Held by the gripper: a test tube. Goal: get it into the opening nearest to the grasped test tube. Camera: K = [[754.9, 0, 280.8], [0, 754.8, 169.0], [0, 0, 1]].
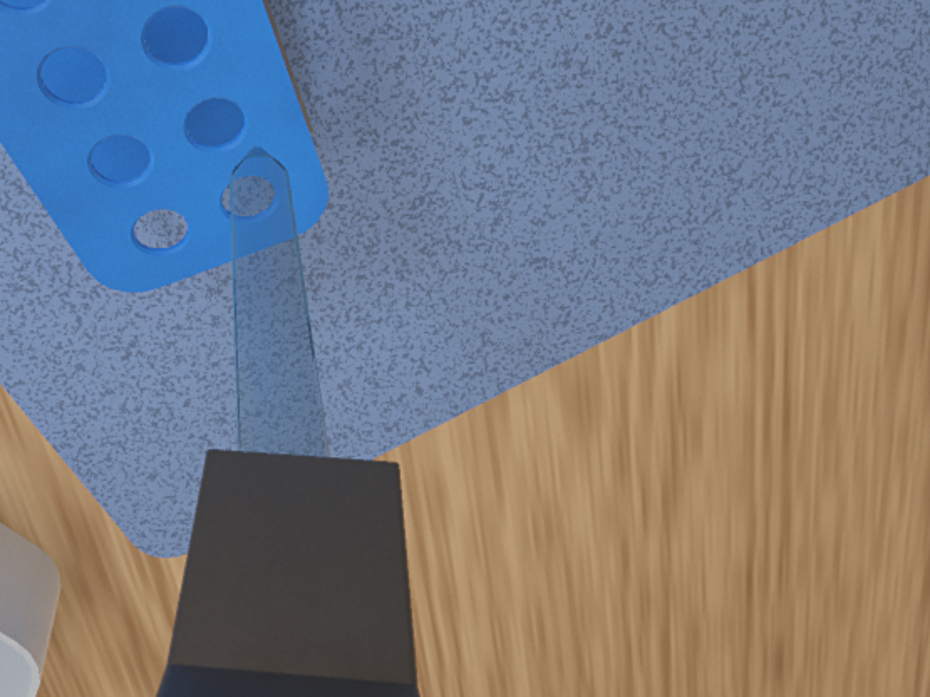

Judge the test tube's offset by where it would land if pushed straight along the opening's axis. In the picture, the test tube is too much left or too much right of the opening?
Too much right
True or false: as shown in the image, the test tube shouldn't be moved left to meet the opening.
False
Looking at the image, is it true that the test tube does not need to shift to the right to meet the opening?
Yes
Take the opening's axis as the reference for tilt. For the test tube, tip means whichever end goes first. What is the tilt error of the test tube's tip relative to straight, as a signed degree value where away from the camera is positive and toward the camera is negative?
+2°
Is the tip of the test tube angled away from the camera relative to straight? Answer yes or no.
yes
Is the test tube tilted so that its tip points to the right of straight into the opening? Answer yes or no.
yes
